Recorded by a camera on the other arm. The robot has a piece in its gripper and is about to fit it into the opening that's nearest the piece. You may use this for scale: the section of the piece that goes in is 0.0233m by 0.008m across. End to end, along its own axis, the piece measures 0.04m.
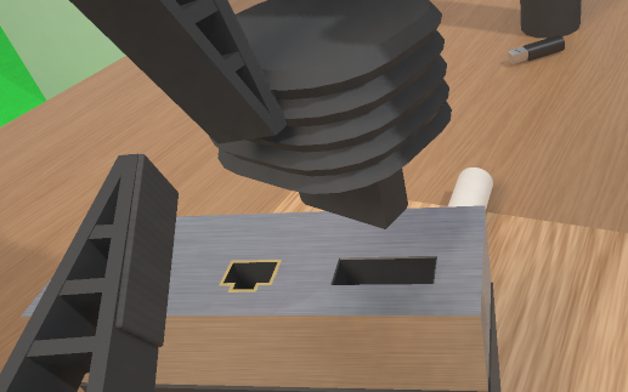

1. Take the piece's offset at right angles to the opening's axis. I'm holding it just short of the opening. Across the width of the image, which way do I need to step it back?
To the right.
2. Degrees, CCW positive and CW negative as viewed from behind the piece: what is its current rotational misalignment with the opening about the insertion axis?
-26°
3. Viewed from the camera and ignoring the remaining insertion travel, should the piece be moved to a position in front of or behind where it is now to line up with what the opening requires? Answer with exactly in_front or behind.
in_front
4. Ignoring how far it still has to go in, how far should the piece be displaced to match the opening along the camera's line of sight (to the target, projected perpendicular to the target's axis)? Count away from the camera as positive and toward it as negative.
-0.7 mm
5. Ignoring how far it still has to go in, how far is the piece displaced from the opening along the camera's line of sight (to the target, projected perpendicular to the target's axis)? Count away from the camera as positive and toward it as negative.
+0.7 mm
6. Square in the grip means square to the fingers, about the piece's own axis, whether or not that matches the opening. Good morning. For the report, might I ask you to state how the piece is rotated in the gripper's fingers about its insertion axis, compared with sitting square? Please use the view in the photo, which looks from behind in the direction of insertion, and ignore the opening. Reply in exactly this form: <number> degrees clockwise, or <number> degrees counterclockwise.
11 degrees clockwise
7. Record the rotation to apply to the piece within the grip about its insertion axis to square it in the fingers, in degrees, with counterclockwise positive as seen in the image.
+11°
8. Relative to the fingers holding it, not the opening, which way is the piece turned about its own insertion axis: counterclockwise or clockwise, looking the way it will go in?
Clockwise
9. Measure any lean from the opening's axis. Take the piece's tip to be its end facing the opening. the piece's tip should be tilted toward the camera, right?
no
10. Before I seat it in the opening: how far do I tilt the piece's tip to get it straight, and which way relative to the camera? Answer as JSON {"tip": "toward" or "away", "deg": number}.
{"tip": "away", "deg": 2}
